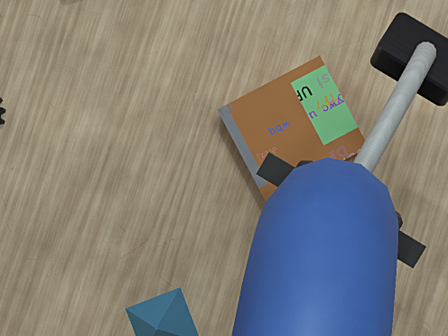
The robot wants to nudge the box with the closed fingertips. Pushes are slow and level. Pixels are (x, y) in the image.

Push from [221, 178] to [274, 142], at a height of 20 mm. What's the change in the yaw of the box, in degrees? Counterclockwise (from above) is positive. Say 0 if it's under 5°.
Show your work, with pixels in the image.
In the image, it goes mostly right.
The center of mass is at [293, 130].
The push's line passes through the center of mass.
Pushing right, through the center of mass, slides it with almost no turn.
Answer: 0
